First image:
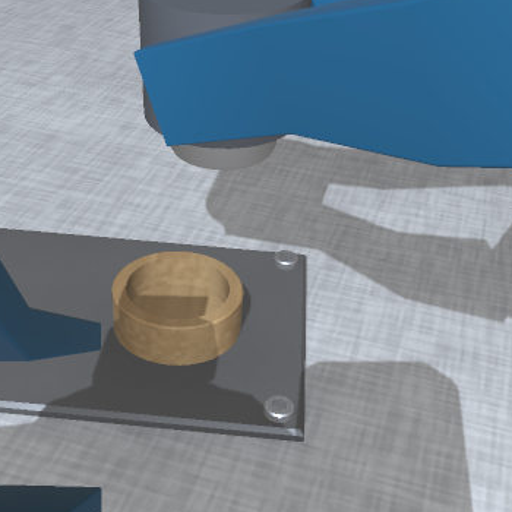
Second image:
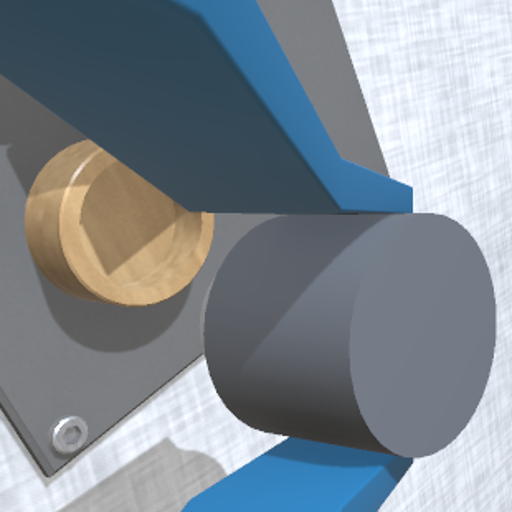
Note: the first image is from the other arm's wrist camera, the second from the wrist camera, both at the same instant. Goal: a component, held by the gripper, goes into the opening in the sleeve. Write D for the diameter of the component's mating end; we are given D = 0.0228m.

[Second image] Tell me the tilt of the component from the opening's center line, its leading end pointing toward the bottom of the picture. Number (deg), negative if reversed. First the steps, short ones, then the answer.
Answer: Leading end at (258, 319)
30 mm back along its center line: (412, 332)
If it were straight, that would be at (410, 342)
The difference has a component of 9.7 px toward the top of the picture
At about 7.39 px/mm, that's 9.7 / 7.39 = 1.3 mm
Its tail end leans asin(1.3 / 30) = 2° that way, so its leading end points toward the bottom of the picture
=> +2

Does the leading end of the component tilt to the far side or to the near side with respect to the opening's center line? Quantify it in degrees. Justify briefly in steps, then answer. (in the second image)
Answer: Leading end at (258, 319)
30 mm back along its center line: (412, 332)
If it were straight, that would be at (410, 342)
The difference has a component of 1.0 px to the far side
At about 4.56 px/mm, that's 1.0 / 4.56 = 0.2 mm
Its tail end leans asin(0.2 / 30) = 0° that way
=> 0 deg
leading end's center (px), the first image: (222, 144)
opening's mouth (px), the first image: (178, 286)
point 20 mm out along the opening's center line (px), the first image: (179, 209)
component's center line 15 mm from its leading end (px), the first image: (223, 77)
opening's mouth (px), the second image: (145, 222)
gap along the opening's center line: 30.0 mm
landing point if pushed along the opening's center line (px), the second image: (138, 302)
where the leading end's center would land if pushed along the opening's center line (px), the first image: (216, 260)

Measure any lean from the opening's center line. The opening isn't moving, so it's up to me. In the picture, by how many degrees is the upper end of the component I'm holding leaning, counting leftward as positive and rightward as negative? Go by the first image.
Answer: 2°

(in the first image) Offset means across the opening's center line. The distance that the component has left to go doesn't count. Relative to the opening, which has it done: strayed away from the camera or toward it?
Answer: away

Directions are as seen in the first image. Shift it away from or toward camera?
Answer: Toward
